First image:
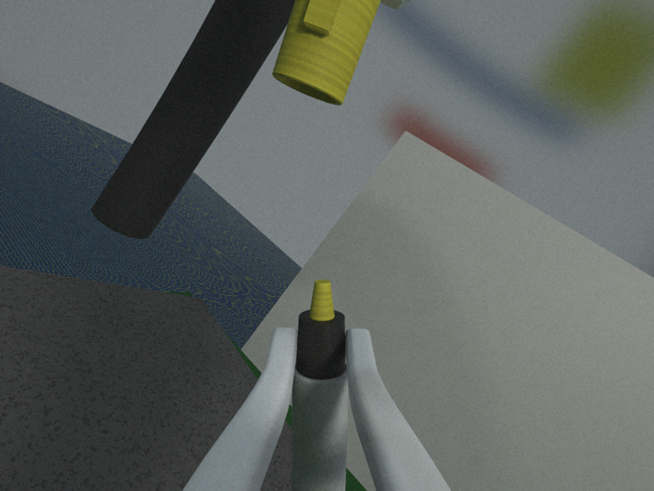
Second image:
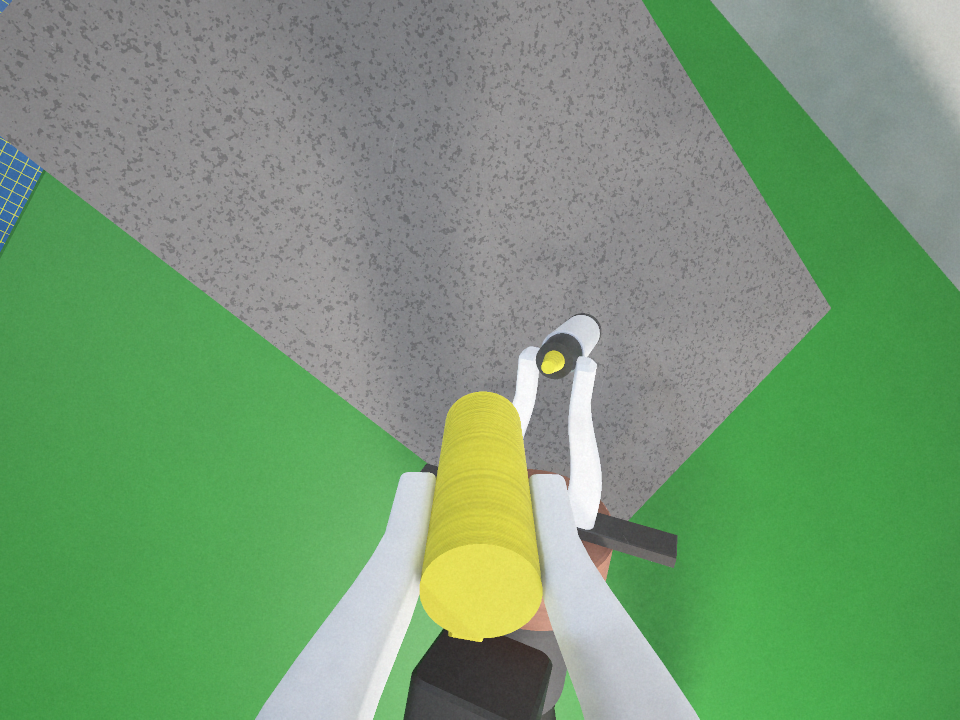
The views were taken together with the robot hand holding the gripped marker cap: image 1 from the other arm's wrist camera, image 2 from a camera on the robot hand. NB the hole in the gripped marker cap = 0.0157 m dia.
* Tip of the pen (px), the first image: (322, 281)
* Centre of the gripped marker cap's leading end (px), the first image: (307, 90)
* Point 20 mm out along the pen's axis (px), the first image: (323, 211)
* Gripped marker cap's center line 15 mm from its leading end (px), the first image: (328, 28)
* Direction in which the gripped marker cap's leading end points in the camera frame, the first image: [-0.36, 0.90, 0.24]
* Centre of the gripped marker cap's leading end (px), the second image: (483, 425)
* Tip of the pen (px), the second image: (547, 367)
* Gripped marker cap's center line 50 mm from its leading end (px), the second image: (481, 577)
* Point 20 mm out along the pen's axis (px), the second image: (533, 382)
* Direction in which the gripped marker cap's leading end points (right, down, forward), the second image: [0.01, -0.36, 0.93]
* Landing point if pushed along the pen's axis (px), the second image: (532, 376)
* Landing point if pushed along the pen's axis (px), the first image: (305, 285)
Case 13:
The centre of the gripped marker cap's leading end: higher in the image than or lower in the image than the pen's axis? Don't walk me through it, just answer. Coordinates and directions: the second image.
Lower
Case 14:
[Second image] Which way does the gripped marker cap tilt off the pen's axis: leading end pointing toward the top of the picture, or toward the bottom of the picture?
Up
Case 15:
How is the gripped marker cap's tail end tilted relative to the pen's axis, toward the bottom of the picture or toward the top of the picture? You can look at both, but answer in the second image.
Down
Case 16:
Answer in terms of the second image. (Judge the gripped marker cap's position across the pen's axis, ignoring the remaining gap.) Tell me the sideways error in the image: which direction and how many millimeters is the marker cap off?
Left, 5.3 mm
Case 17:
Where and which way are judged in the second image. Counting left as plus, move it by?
-5.3 mm
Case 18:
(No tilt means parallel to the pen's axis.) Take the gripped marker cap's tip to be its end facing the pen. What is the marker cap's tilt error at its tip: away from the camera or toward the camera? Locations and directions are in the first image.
The tip is off by 7° away from the camera.
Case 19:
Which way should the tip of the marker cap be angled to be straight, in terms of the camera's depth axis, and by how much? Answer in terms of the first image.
Toward the camera, 7°
